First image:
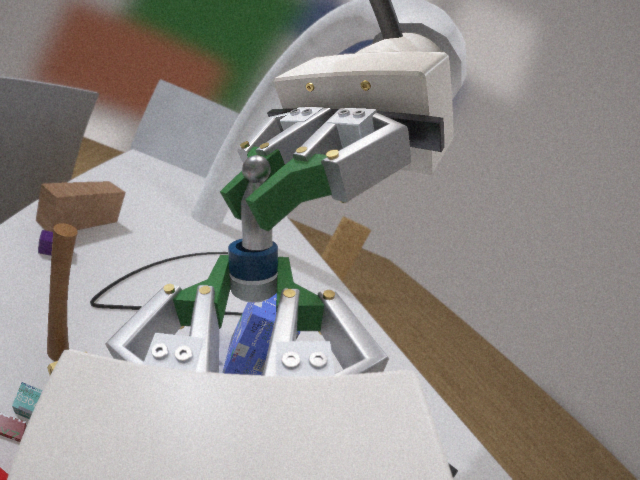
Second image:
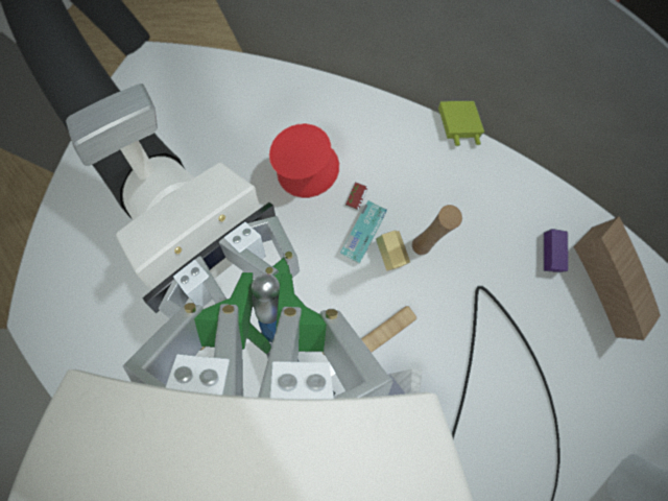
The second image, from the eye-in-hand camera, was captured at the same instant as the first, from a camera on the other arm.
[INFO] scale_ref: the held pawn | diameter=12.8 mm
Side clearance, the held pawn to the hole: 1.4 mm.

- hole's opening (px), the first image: (252, 245)
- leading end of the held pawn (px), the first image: (257, 245)
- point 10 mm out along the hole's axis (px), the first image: (252, 224)
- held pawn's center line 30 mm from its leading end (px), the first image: (256, 174)
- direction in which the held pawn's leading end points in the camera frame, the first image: [-0.03, 0.95, 0.32]
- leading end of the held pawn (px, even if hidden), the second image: (267, 311)
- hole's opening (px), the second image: (279, 318)
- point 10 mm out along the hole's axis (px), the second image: (279, 312)
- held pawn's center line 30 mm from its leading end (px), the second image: (265, 289)
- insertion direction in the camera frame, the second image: [-0.13, 0.49, 0.86]
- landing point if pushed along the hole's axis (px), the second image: (267, 313)
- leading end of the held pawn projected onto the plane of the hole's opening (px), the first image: (257, 251)
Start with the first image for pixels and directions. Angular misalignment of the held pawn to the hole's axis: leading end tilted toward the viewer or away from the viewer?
toward
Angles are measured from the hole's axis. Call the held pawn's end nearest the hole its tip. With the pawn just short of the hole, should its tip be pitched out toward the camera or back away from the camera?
Back away from the camera
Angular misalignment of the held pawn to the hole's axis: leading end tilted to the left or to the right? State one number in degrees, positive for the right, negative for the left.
+1
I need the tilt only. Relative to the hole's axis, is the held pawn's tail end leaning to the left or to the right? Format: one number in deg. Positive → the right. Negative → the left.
-1
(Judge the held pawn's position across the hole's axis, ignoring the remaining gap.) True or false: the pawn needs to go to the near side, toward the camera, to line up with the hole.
False
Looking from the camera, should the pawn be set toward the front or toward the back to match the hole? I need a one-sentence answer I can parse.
It should be set toward the back.
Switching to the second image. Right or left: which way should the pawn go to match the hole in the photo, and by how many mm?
Right, 5.8 mm
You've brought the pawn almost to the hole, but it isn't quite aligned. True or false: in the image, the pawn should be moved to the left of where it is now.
False
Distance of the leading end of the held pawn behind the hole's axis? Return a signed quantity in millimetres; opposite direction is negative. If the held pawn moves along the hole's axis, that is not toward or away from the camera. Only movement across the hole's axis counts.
+3.5
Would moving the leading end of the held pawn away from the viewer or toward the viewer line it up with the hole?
toward
